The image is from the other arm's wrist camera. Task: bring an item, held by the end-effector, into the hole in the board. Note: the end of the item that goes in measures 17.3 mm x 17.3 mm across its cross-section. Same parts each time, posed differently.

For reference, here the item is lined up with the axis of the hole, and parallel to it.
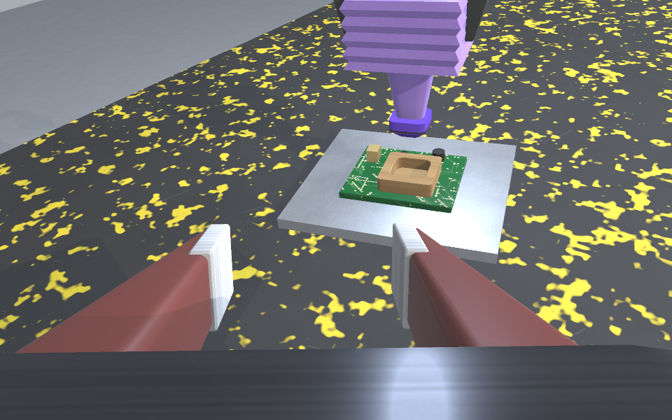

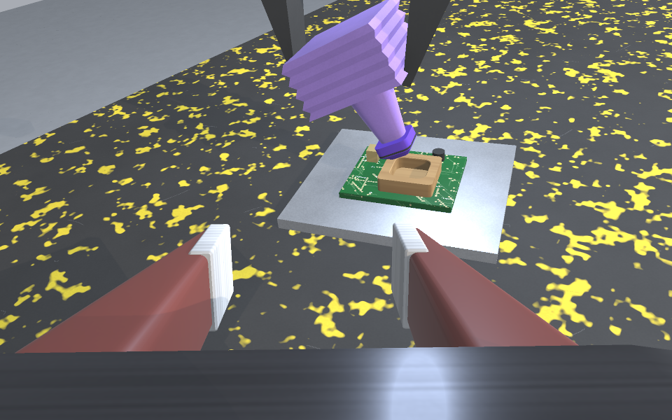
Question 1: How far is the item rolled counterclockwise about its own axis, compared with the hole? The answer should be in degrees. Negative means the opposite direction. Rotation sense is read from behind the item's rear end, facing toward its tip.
1
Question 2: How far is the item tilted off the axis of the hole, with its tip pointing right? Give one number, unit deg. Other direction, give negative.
25
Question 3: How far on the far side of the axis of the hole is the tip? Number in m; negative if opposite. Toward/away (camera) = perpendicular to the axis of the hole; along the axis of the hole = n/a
0.0015
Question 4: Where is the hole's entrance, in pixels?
(410, 167)

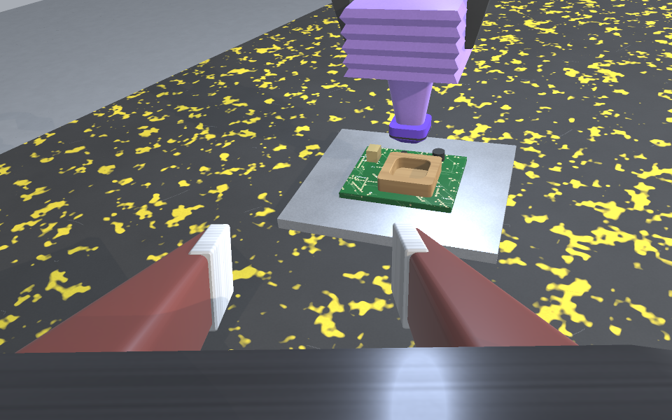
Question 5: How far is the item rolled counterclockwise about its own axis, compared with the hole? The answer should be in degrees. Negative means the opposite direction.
0
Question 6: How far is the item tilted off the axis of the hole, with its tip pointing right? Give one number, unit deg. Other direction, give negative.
0
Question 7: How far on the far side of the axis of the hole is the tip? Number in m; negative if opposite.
-0.0001
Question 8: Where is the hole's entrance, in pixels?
(410, 167)

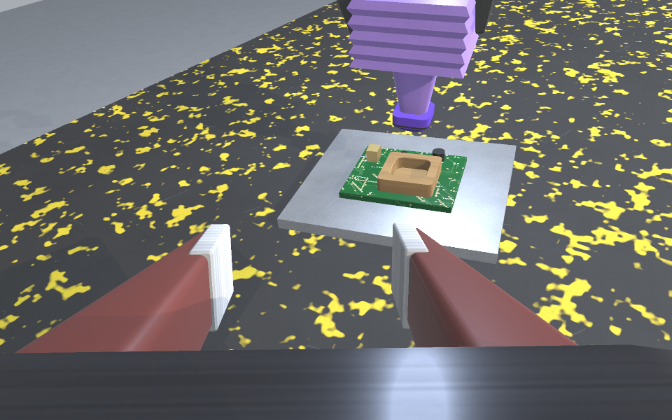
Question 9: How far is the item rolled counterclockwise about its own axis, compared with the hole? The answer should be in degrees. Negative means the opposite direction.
0
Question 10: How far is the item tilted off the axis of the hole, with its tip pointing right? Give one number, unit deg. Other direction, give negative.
-2
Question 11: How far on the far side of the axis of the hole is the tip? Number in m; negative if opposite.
0.0049
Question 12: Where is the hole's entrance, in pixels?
(410, 167)

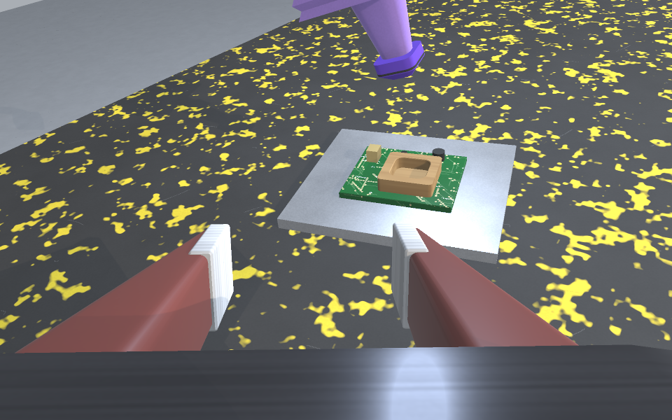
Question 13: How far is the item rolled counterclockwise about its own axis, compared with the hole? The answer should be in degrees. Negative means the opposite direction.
-6
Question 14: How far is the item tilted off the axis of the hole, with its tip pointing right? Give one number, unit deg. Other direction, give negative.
18
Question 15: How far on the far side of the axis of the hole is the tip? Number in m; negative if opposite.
-0.0114
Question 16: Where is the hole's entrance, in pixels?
(410, 167)

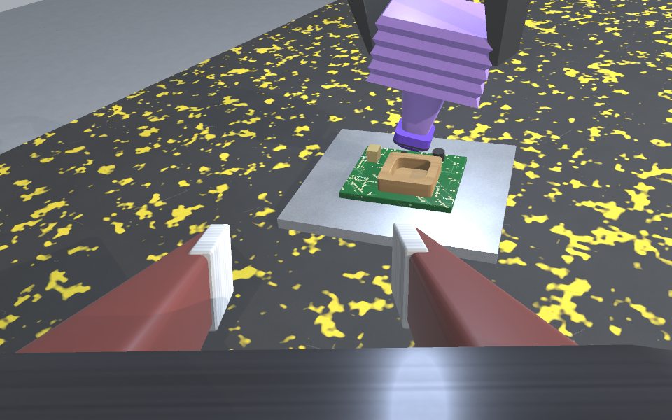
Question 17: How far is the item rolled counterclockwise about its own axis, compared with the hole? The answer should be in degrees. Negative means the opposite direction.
3
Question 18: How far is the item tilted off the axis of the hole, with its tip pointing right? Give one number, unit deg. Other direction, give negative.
-11
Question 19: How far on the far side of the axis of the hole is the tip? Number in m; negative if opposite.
0.0023
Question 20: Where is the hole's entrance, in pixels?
(410, 167)

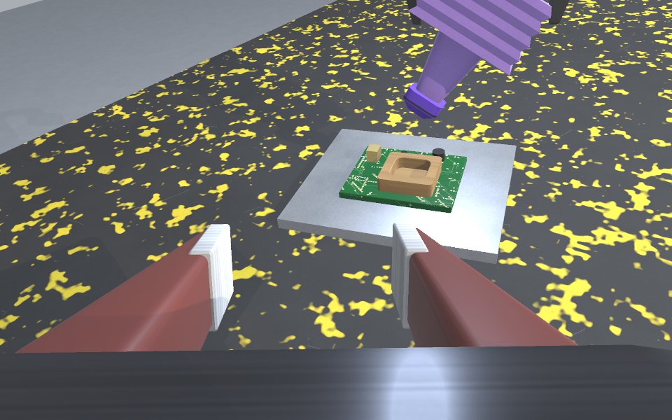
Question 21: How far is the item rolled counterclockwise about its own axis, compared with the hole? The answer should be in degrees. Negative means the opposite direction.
-3
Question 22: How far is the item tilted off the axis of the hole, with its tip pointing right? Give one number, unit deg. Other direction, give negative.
-31
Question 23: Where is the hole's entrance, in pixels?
(410, 167)

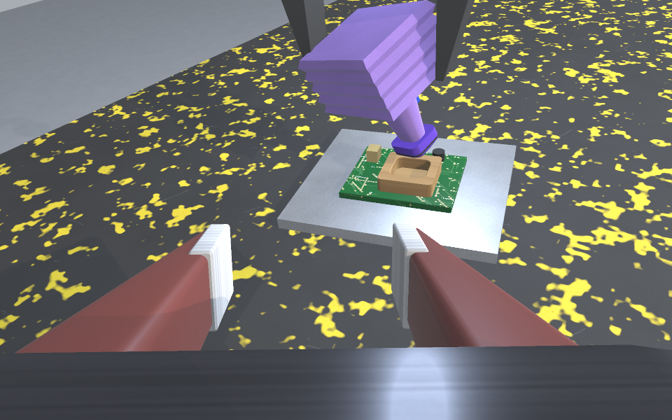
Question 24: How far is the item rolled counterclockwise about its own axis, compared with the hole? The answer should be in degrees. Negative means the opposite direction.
-29
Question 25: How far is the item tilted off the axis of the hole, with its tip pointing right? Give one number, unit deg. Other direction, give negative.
23
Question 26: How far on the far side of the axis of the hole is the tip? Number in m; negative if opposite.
-0.0002
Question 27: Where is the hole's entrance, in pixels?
(410, 167)
